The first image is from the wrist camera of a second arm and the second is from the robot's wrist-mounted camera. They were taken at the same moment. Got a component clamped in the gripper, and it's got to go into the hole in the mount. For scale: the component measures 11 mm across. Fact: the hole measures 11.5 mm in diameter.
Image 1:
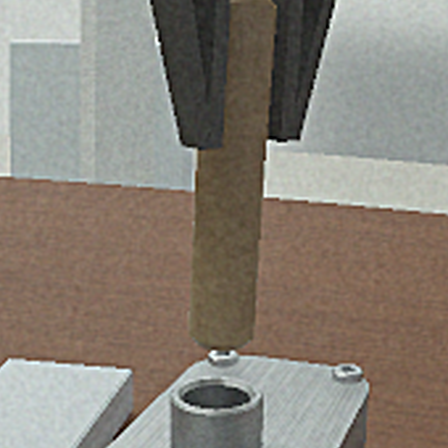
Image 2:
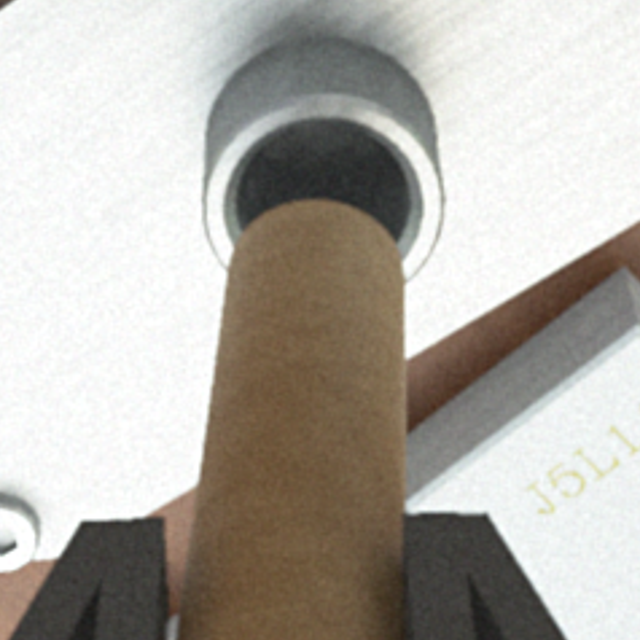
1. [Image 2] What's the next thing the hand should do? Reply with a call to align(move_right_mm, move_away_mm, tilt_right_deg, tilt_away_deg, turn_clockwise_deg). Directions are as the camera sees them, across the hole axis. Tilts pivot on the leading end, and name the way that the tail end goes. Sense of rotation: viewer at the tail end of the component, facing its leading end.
align(0.6, 0.5, 3, 0, 0)
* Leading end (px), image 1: (220, 343)
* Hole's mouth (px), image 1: (216, 393)
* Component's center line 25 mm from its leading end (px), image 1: (228, 194)
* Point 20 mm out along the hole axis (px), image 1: (216, 279)
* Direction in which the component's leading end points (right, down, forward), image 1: [-0.08, 0.96, 0.27]
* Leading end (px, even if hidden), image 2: (316, 269)
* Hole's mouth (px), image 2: (323, 210)
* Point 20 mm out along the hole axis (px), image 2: (329, 366)
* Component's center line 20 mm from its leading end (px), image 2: (304, 443)
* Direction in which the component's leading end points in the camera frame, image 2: [0.06, -0.57, 0.82]
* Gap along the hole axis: 9.0 mm
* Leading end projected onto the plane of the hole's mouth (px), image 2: (314, 204)
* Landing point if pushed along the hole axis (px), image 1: (220, 393)

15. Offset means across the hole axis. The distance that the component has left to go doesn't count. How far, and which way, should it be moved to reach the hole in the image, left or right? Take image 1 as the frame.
0.7 mm left

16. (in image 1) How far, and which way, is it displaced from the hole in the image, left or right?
0.7 mm right

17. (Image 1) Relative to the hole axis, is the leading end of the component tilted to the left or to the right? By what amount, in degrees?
2 deg left

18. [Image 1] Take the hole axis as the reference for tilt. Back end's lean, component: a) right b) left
a
